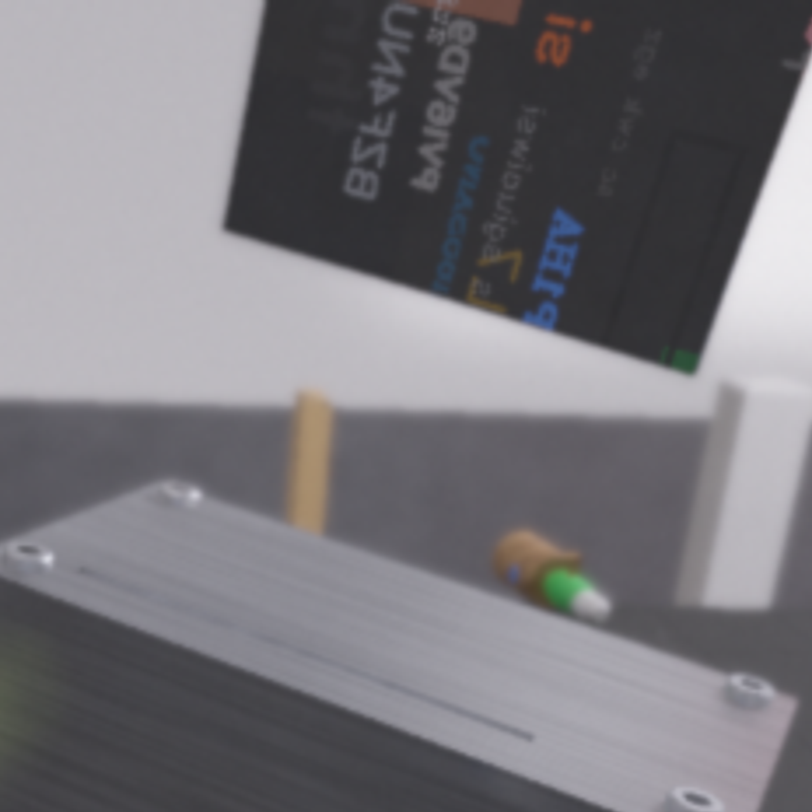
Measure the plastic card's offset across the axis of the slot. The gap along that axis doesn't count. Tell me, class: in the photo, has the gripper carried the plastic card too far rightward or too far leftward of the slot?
It has carried it too far rightward.

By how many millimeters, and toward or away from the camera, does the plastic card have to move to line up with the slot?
7.9 mm toward the camera.
